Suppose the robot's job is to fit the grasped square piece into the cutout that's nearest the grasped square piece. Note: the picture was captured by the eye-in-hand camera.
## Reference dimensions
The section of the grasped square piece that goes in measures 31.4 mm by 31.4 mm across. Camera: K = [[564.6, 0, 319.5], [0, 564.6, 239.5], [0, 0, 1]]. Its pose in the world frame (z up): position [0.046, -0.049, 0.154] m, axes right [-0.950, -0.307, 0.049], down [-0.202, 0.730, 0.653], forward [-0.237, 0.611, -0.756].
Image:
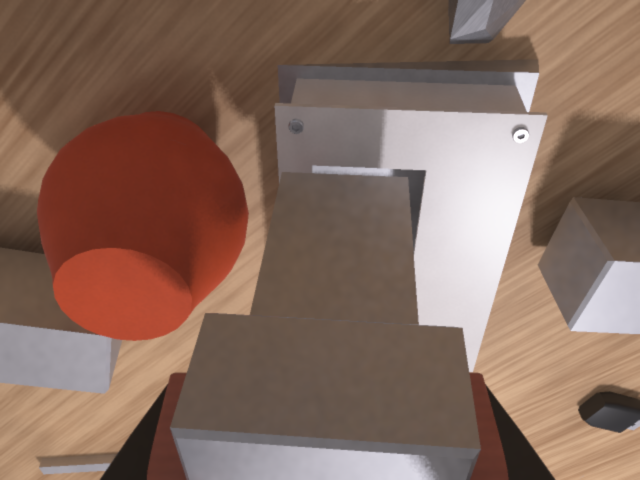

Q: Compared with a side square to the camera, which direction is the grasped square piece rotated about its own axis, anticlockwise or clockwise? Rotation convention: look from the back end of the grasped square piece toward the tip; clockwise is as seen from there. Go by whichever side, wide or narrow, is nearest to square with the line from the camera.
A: anticlockwise
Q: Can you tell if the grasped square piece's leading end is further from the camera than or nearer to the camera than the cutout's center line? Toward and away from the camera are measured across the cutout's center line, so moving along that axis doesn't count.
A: nearer
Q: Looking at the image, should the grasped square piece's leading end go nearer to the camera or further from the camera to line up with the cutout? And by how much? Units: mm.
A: further, 7.6 mm
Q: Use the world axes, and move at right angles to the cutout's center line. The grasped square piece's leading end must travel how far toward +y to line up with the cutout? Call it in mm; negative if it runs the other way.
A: 5.3
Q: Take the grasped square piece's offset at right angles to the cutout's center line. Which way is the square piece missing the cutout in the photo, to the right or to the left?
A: It's missing it to the left.
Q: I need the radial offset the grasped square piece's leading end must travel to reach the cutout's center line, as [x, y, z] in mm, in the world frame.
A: [-8.3, 5.3, 0.8]
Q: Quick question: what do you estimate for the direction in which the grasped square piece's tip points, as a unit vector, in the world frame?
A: [-0.12, -0.04, -0.99]
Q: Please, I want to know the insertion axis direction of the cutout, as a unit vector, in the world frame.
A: [-0.12, -0.04, -0.99]
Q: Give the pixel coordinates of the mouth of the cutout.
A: (365, 213)
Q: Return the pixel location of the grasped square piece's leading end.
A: (343, 220)
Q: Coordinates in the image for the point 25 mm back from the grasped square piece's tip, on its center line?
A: (338, 287)
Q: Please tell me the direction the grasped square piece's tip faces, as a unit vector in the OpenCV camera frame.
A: [0.08, -0.65, 0.75]
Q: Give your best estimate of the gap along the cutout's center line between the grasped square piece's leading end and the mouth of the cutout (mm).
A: 13.4 mm
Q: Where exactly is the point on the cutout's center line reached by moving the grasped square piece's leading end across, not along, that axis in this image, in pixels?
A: (365, 242)
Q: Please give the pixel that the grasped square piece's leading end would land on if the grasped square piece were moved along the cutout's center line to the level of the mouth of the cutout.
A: (345, 191)
